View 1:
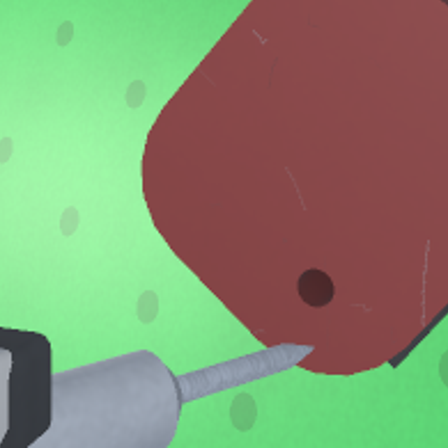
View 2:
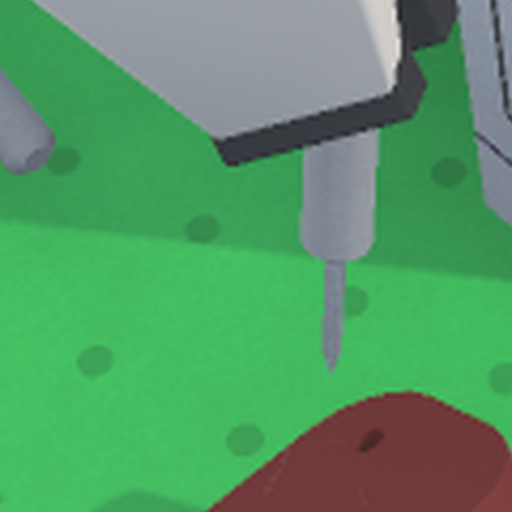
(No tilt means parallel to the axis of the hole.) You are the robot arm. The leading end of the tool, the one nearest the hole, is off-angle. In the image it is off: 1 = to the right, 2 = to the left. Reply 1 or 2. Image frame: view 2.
2
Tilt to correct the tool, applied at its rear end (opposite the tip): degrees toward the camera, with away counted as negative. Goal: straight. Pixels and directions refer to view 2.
-18°
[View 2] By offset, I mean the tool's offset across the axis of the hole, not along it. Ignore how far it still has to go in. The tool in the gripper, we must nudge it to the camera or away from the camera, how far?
To the camera, 3 mm.
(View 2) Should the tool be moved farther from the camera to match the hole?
No
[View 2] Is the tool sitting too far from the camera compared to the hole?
Yes
